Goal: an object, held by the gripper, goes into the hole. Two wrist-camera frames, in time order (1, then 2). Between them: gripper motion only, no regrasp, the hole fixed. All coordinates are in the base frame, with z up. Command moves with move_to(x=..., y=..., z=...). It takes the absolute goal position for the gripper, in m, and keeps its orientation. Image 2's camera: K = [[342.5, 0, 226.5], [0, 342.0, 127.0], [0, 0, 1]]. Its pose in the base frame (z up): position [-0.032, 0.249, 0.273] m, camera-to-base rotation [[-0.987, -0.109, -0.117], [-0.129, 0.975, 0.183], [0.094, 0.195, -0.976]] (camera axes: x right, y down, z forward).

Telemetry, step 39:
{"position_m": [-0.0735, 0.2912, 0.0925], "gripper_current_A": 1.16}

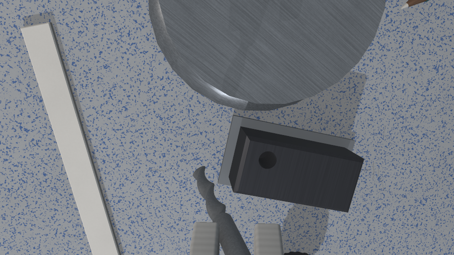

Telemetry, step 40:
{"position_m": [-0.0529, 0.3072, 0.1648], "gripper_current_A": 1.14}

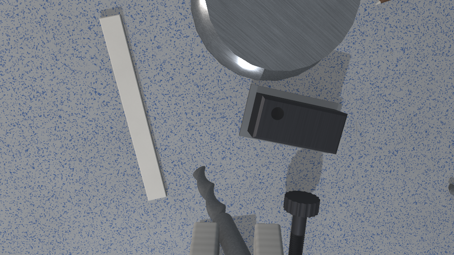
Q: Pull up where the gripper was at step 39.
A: [-0.0735, 0.2912, 0.0925]
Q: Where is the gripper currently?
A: [-0.0529, 0.3072, 0.1648]
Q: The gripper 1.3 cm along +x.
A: move_to(x=-0.0399, y=0.3072, z=0.1648)
